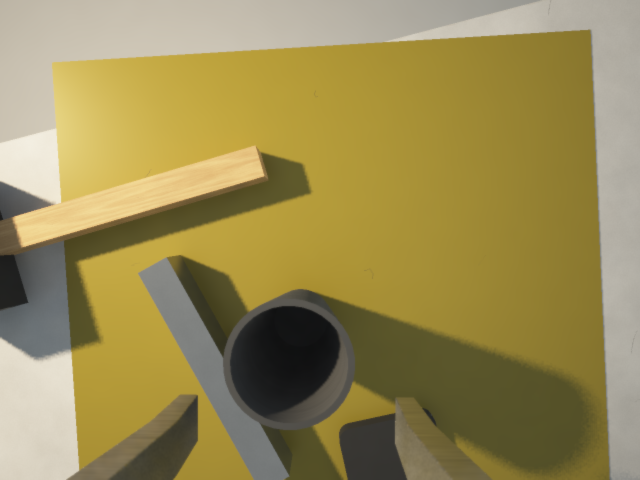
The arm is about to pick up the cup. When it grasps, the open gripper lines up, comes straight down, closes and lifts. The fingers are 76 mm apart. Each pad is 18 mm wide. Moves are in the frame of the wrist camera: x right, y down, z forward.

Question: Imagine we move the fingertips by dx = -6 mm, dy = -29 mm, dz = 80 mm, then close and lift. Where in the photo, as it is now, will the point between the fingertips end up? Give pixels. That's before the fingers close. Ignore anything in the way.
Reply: [295, 308]

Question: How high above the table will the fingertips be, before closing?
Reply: 64 mm

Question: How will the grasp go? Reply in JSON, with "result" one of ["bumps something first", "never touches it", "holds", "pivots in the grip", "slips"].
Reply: {"result": "holds"}
